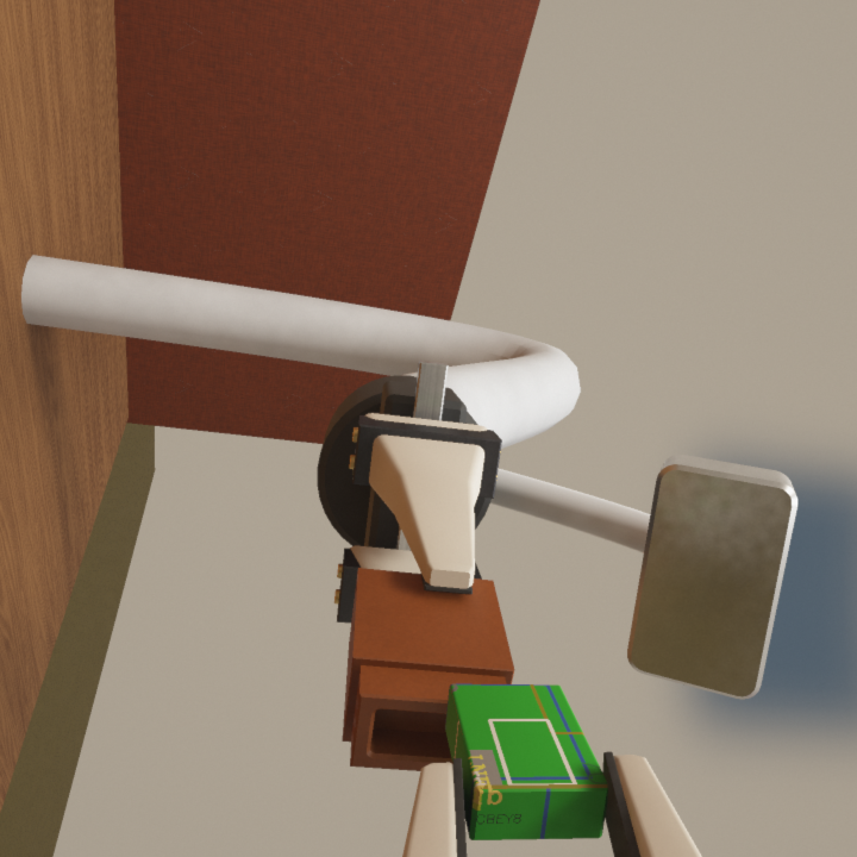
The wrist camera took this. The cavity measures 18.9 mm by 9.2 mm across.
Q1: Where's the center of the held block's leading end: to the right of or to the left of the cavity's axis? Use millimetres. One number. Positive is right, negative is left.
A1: 12
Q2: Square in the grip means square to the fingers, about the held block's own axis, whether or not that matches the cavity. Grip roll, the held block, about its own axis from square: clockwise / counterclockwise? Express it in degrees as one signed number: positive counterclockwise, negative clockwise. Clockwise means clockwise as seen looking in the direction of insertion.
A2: -7.8
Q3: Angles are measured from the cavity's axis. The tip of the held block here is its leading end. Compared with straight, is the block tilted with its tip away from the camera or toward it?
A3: It's tilted with its tip away from the camera.
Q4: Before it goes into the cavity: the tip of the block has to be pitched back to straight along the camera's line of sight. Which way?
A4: Toward the lens
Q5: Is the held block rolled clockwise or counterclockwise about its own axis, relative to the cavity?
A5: counterclockwise
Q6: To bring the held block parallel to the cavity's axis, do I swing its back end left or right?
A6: left
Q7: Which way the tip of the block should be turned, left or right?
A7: It should be turned to the right.
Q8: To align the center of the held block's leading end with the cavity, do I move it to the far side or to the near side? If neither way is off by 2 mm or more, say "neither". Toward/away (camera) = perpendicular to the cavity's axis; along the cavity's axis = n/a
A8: far side
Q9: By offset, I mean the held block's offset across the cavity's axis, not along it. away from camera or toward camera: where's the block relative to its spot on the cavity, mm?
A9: toward camera, 5 mm
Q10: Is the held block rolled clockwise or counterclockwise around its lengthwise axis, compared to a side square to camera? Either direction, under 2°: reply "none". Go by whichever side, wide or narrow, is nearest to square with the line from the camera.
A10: clockwise
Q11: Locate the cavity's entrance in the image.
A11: x=429, y=737
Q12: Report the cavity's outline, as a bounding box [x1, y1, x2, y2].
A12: [369, 711, 490, 763]
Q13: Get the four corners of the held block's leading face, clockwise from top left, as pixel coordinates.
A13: x=452, y=685, x=556, y=686, x=550, y=725, x=448, y=725
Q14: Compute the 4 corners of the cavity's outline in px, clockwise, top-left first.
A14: x=375, y=711, x=490, y=719, x=481, y=763, x=369, y=755
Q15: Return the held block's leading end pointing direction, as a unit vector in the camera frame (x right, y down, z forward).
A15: [-0.11, -0.25, 0.96]
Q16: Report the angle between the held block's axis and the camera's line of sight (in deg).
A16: 35.6°
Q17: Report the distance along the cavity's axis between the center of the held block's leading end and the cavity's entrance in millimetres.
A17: 1 mm
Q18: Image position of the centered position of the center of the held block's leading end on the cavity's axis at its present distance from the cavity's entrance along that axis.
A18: x=429, y=742
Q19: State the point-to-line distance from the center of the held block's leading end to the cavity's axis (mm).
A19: 14 mm
